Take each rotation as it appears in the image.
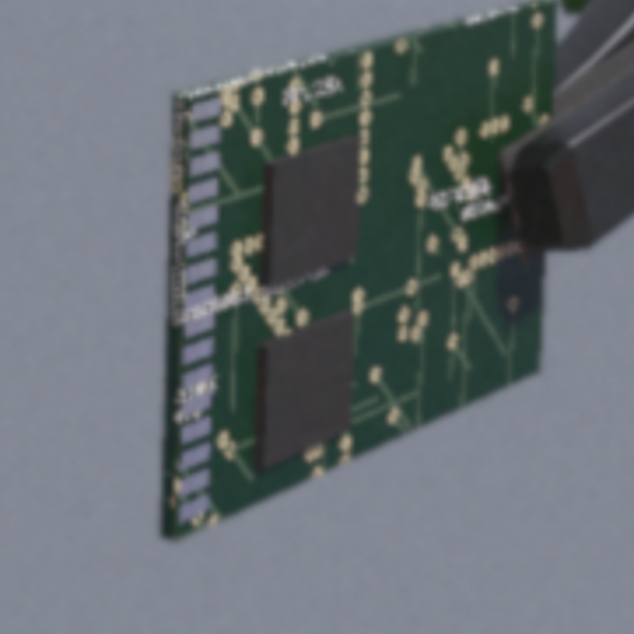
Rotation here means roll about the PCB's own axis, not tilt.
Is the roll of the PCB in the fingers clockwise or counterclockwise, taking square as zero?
Clockwise
